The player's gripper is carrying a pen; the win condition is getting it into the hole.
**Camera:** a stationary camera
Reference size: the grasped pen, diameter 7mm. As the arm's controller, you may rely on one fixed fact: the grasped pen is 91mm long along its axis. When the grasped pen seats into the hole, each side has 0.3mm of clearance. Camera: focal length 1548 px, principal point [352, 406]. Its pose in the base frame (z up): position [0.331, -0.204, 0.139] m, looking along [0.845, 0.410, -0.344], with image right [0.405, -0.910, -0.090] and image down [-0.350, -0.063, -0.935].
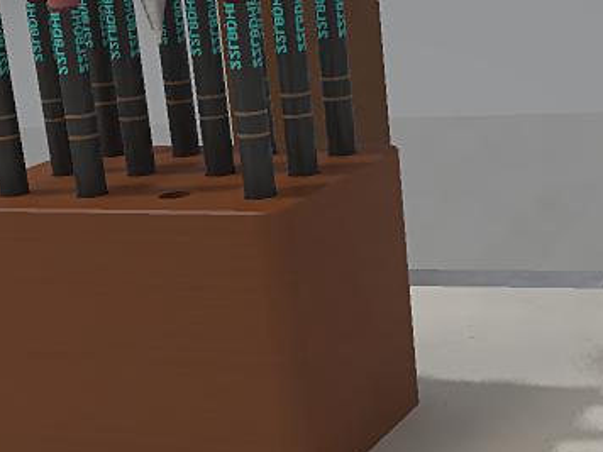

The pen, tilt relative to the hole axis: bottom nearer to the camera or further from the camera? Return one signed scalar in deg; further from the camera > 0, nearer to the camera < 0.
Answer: 0

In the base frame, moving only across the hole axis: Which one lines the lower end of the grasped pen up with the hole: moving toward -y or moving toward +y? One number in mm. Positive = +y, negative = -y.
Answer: 1

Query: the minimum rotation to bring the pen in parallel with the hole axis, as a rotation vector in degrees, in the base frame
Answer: [0, 0, 0]

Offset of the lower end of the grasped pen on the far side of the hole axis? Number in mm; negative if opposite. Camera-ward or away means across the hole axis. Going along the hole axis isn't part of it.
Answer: 1

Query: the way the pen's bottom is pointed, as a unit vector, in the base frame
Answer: [0.00, 0.00, -1.00]
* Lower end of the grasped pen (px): [158, 42]
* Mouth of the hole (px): [174, 195]
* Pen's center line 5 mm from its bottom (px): [155, 19]
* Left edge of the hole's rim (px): [157, 197]
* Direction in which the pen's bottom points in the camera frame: [0.09, 0.93, 0.34]
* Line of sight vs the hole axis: 78°
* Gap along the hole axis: 34 mm
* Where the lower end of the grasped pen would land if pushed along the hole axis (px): [178, 194]
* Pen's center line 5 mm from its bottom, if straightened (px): [155, 19]
